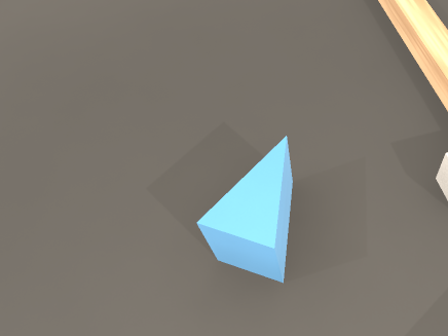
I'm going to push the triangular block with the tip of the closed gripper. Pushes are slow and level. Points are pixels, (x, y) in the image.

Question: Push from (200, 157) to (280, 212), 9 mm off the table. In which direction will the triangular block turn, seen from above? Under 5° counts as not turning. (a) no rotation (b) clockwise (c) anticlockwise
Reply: b
